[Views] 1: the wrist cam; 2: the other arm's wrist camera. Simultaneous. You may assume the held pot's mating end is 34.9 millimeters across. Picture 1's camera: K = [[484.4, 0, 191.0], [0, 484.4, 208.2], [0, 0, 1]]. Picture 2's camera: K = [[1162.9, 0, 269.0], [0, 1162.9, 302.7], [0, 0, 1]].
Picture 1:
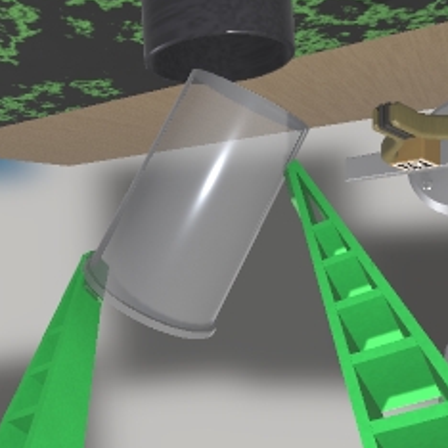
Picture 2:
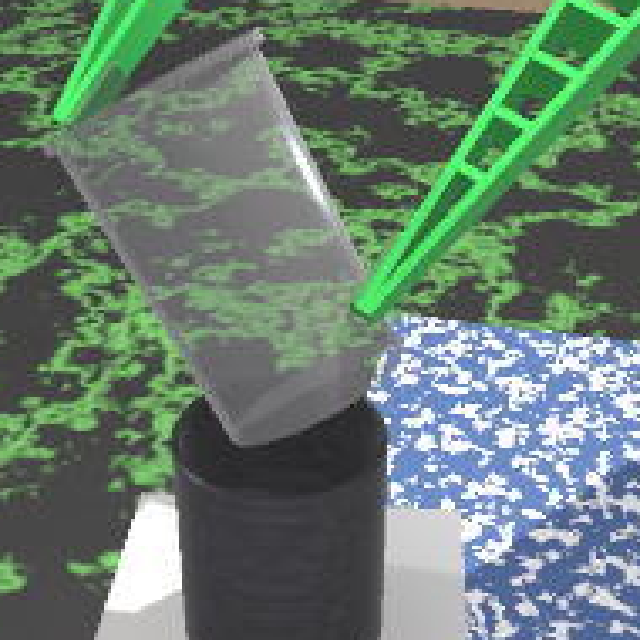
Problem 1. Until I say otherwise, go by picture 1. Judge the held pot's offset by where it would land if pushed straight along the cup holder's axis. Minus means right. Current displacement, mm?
-8 mm
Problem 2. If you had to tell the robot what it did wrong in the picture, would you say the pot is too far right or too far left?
I'd say it's too far right.
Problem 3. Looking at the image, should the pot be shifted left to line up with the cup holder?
Yes
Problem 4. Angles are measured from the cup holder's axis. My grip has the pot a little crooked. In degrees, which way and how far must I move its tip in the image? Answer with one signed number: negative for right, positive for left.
31°
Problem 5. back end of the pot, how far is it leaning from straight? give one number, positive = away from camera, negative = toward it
+8°
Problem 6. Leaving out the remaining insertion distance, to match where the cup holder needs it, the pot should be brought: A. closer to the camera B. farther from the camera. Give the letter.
B
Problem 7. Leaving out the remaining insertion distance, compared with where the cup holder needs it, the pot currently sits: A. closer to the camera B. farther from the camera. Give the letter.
A
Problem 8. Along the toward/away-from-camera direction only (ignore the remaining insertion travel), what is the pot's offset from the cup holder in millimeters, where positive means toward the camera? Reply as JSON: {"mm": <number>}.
{"mm": 2}
